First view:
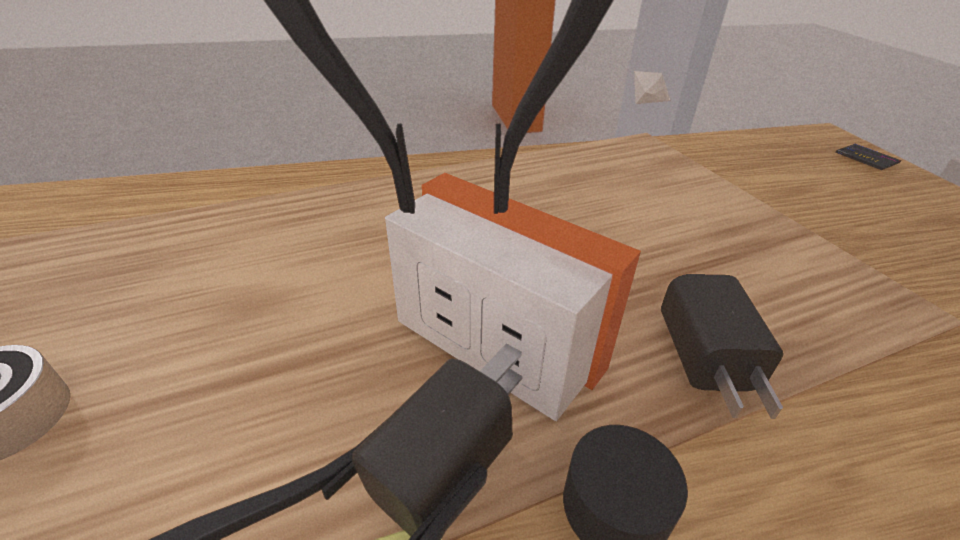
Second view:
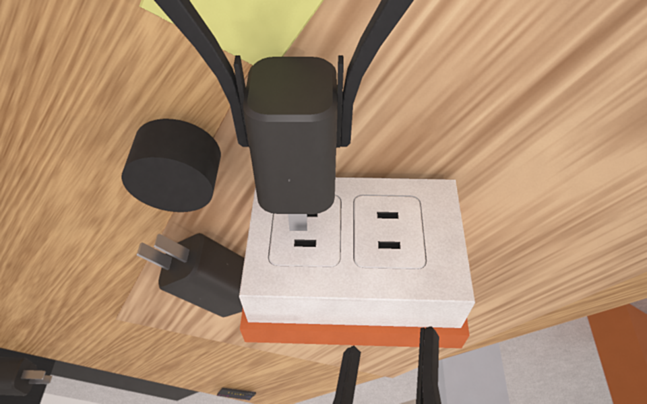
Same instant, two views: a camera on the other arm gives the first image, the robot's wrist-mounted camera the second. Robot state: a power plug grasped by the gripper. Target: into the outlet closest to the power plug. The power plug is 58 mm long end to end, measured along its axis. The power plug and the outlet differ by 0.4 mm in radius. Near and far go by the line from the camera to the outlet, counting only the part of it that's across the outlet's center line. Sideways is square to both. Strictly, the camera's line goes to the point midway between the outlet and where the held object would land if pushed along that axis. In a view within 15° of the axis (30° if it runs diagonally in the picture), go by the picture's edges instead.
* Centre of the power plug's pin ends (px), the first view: x=515, y=360
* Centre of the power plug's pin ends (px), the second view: x=299, y=215
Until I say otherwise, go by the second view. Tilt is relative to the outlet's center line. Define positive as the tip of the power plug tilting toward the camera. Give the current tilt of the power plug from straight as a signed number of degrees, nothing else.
4
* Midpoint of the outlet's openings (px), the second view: x=306, y=228
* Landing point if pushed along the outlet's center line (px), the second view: x=299, y=217
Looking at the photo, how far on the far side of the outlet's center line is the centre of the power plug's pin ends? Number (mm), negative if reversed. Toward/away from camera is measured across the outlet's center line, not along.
4.9
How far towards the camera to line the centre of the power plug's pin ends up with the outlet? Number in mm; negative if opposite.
4.9
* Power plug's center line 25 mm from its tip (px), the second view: x=296, y=167
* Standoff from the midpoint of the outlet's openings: 1.0 mm
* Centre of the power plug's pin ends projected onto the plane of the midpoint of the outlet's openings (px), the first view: x=516, y=359
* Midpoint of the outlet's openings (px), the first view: x=510, y=345
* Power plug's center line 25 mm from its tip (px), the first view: x=466, y=414
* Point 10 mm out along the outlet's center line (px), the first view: x=492, y=363
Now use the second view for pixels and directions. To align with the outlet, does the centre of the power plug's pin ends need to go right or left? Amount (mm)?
2.2 mm right
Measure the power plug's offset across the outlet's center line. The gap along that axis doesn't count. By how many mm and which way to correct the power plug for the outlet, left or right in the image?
2.2 mm right
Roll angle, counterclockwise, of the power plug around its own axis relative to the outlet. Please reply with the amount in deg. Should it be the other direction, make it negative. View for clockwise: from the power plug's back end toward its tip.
2
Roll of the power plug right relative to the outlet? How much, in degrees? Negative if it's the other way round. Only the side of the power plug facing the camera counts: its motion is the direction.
2
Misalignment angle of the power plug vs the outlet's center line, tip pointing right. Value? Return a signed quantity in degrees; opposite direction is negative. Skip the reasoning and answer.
-1
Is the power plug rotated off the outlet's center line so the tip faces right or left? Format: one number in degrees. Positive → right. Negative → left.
-1
